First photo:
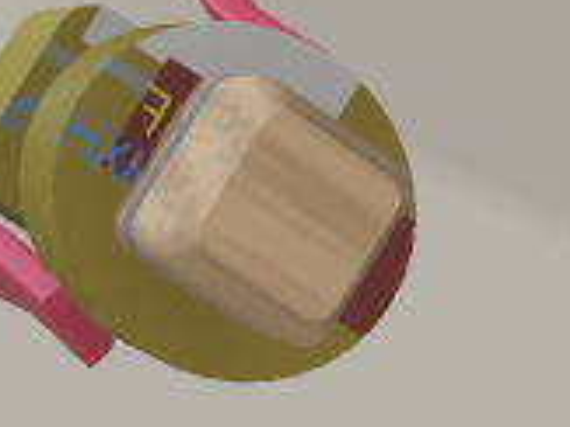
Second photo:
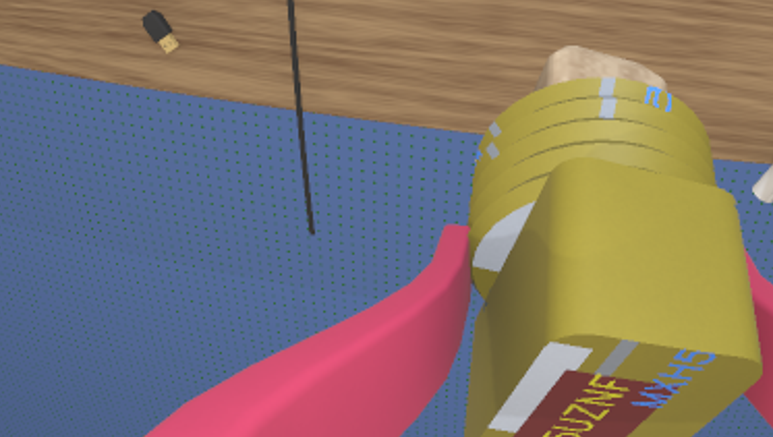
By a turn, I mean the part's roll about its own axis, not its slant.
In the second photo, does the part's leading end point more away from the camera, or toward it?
away
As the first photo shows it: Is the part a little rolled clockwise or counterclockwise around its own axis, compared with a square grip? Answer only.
counterclockwise
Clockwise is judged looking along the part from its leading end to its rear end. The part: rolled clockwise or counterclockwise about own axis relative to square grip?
counterclockwise
